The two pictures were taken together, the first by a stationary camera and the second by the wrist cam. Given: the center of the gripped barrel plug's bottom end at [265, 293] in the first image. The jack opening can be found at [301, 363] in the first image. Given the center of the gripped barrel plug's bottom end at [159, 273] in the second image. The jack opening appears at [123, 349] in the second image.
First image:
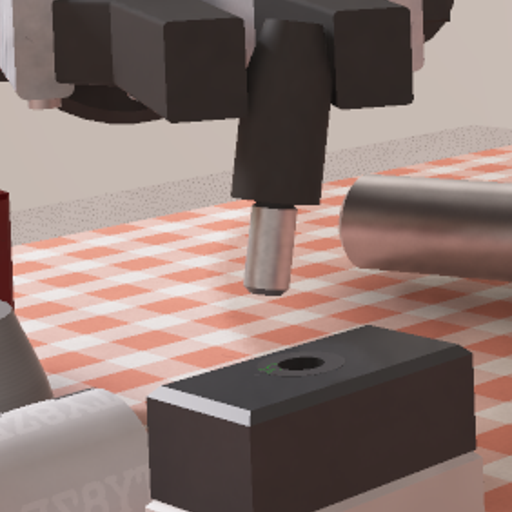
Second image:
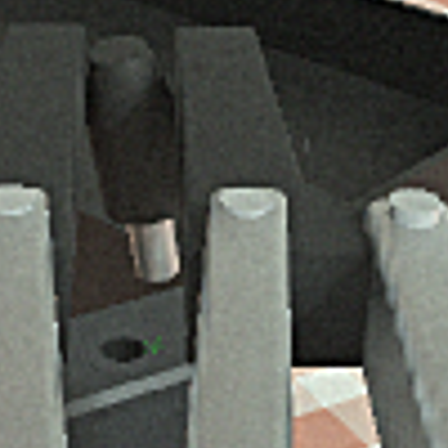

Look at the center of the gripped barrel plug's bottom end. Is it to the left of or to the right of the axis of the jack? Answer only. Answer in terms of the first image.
left

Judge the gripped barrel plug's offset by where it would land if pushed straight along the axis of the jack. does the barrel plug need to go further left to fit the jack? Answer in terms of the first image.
no

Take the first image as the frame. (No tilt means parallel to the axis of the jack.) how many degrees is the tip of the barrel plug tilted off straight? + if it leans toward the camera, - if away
+7°

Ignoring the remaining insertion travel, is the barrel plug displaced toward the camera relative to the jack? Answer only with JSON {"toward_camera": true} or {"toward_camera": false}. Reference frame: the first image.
{"toward_camera": true}
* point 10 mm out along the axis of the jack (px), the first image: [297, 281]
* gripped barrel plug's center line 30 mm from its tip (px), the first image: [292, 41]
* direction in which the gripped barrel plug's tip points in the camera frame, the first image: [-0.10, 0.99, -0.11]
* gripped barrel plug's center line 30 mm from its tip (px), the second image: [120, 67]
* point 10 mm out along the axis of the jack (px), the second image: [123, 281]
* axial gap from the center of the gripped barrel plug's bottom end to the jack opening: 9.6 mm
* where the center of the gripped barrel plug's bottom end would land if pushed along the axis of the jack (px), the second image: [157, 338]
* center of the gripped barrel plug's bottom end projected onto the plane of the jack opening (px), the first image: [268, 373]

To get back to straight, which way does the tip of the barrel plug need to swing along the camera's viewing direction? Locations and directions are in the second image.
Toward the camera
